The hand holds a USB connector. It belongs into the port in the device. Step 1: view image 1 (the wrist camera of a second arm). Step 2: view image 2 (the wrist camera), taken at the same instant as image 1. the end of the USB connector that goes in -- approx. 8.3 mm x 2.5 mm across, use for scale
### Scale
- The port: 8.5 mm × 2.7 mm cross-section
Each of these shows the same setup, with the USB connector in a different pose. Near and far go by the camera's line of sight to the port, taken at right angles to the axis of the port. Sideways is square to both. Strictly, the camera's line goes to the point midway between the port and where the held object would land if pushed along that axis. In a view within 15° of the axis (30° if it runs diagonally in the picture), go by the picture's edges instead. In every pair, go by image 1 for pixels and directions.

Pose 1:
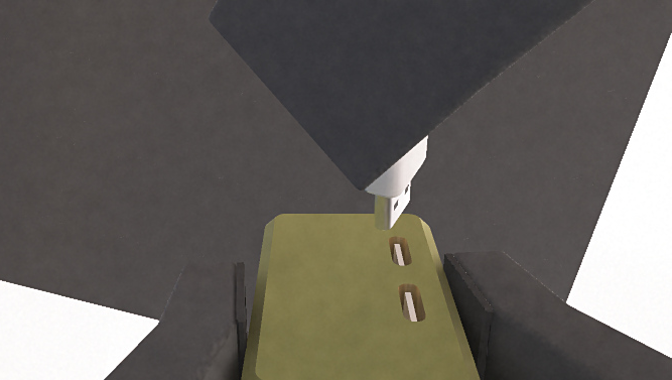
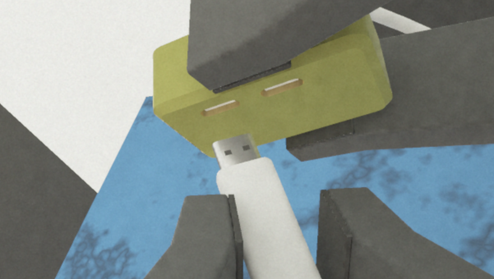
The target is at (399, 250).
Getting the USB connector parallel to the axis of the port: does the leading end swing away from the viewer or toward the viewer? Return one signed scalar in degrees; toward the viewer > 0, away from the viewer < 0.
14.2
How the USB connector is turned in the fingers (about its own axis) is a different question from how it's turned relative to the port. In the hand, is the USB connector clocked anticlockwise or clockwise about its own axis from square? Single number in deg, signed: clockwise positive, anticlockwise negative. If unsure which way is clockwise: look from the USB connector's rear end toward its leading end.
-0.5
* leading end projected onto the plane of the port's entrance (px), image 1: (388, 254)
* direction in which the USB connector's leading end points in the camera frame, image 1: [0.13, 0.73, 0.67]

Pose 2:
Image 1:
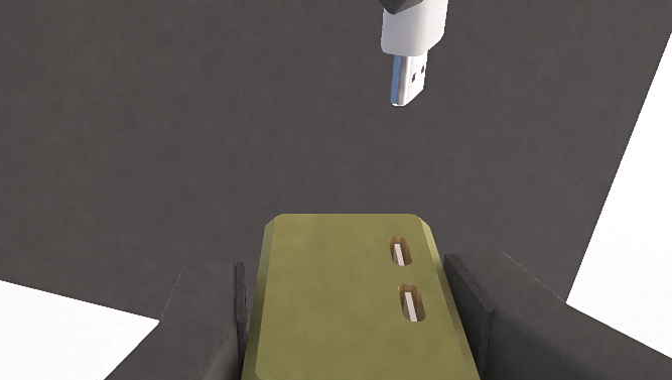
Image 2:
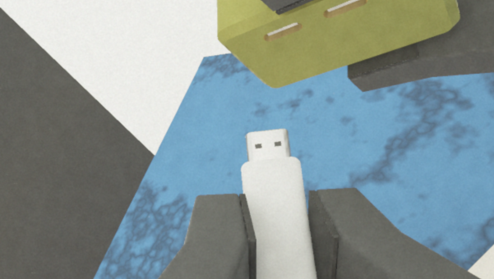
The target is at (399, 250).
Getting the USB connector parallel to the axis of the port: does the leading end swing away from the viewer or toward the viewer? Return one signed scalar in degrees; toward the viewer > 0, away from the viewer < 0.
4.0
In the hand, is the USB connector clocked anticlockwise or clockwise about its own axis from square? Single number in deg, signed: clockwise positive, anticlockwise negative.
-8.3
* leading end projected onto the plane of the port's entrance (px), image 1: (395, 234)
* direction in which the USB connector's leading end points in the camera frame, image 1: [0.04, 0.83, 0.55]

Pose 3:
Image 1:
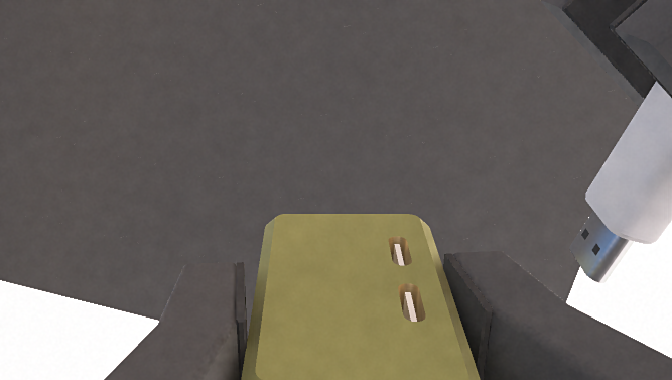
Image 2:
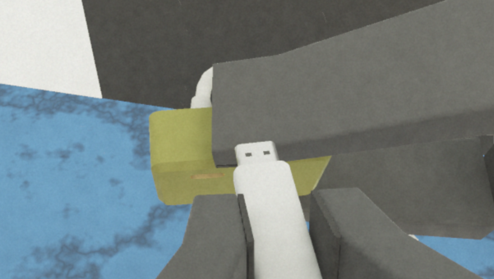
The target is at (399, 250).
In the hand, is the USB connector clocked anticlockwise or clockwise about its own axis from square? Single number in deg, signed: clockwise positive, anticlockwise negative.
-0.8
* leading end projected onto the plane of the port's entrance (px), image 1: (580, 288)
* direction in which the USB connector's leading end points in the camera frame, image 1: [-0.25, 0.81, 0.53]

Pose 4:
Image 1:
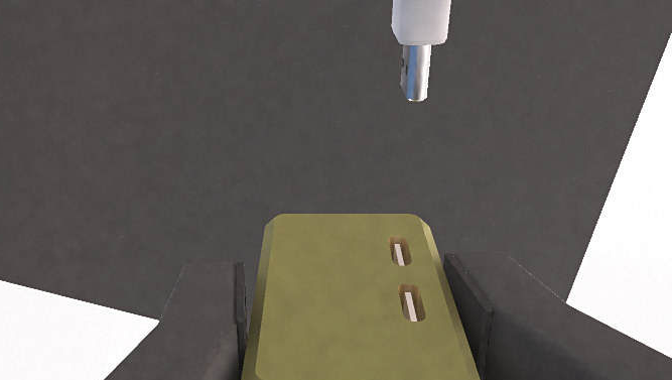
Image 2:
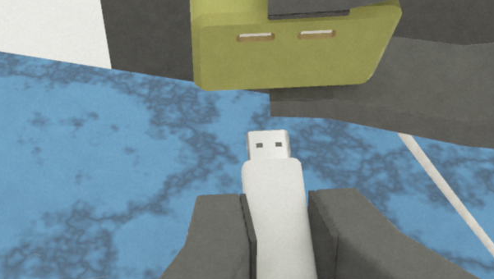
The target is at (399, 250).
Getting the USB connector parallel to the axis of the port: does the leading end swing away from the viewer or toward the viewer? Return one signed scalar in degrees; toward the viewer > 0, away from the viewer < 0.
0.0
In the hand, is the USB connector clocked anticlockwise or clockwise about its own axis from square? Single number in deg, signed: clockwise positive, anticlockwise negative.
0.0
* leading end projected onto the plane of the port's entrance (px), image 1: (399, 250)
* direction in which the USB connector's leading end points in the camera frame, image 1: [0.05, 0.87, 0.49]

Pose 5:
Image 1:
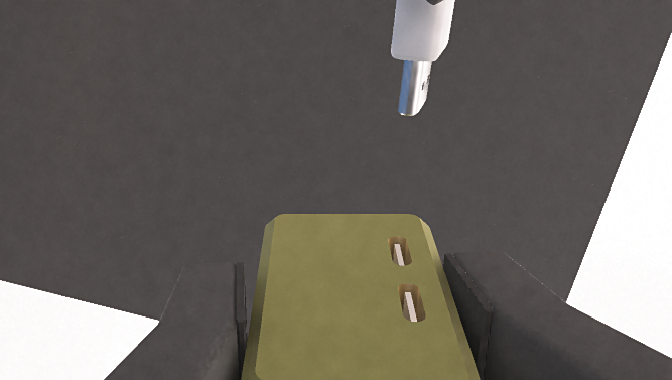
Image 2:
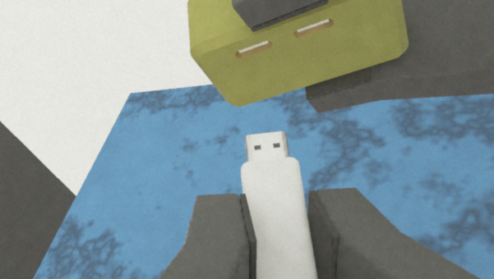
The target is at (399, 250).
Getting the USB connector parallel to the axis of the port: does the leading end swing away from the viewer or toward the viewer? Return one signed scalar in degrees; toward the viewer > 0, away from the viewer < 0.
0.1
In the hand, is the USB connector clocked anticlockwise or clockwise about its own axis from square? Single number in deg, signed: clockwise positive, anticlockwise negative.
-6.5
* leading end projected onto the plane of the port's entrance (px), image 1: (400, 250)
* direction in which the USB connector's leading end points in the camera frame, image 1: [0.00, 0.87, 0.50]

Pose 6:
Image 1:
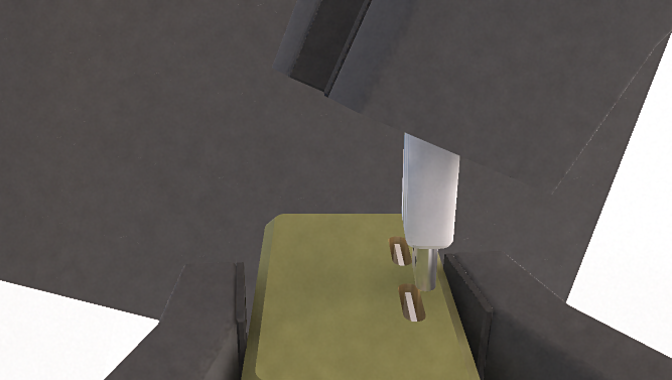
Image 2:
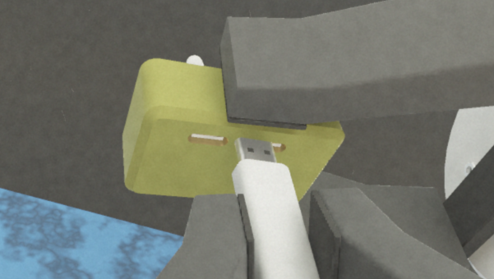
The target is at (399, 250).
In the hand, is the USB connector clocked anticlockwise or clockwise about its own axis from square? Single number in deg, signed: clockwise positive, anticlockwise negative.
21.5
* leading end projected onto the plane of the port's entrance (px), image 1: (422, 283)
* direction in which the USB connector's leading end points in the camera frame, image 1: [0.09, 0.87, 0.48]
